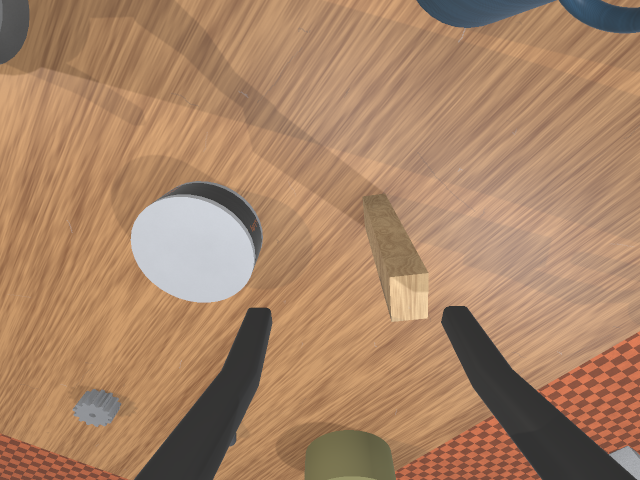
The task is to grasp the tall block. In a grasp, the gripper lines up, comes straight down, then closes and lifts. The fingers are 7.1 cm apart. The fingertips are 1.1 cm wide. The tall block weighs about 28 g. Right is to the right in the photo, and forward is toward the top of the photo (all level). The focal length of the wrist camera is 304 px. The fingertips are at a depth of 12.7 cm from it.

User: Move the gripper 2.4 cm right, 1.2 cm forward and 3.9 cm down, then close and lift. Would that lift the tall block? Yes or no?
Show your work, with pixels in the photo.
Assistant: Open fingertips: [327, 247] and [467, 245]
Their height above the table: 8.2 cm
Way in: clear.
The fingers overlap it by 2.5 cm from their tips.
Width at the pads: 1.6 cm
Once gripped, the pads press on it head-on.
Weight: about 28 g
Center of mass: [387, 243], 1.2 cm horizontally from the middle of where it's gripped
The pads can hold that.
Answer: Yes
